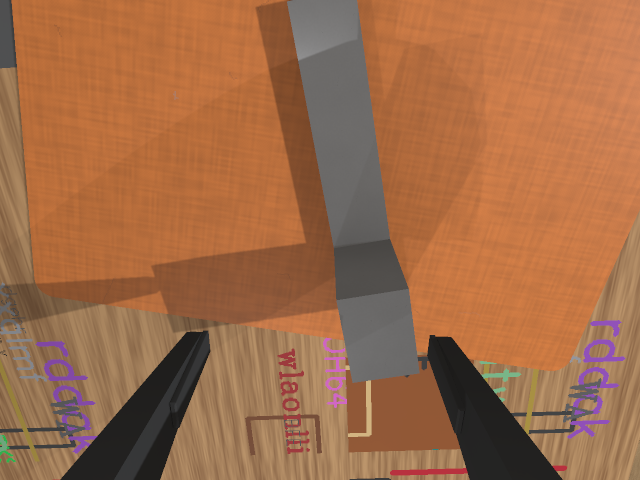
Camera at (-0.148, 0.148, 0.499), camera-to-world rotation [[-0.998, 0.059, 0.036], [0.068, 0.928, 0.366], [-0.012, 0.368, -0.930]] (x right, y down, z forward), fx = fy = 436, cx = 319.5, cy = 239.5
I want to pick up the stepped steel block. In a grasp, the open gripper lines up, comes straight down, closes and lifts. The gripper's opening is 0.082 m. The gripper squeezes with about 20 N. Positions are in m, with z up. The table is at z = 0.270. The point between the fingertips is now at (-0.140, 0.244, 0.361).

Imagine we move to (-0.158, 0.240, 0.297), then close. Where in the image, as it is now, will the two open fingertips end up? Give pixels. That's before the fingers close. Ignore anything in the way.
(276, 260) and (437, 263)

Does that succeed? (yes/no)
yes

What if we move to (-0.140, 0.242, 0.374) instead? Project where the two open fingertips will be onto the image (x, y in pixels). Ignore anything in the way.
(199, 358) and (436, 362)

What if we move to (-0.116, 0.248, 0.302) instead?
(194, 281) and (355, 284)

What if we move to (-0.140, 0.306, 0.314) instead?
(250, 387) and (405, 390)

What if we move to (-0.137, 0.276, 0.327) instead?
(232, 356) and (404, 360)

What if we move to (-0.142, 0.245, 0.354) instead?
(221, 332) and (431, 336)

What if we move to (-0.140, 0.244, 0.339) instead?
(222, 310) and (416, 314)
